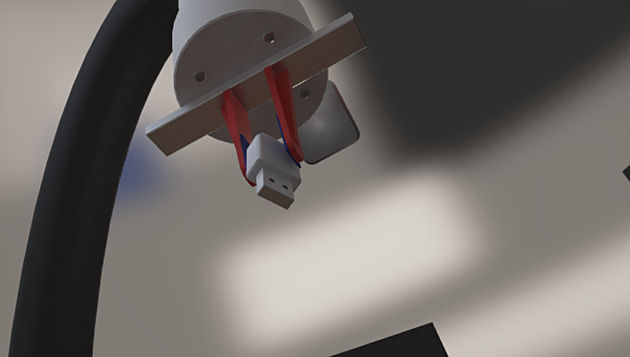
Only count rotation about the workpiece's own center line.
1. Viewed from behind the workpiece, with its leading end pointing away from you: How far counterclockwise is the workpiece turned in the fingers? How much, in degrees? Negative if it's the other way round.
-28
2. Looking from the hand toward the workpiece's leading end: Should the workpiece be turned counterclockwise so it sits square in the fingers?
Yes
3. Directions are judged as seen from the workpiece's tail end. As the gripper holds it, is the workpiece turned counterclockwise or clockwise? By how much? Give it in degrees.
Clockwise, 28 degrees
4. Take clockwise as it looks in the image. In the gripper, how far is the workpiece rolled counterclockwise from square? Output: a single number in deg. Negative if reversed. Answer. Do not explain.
28
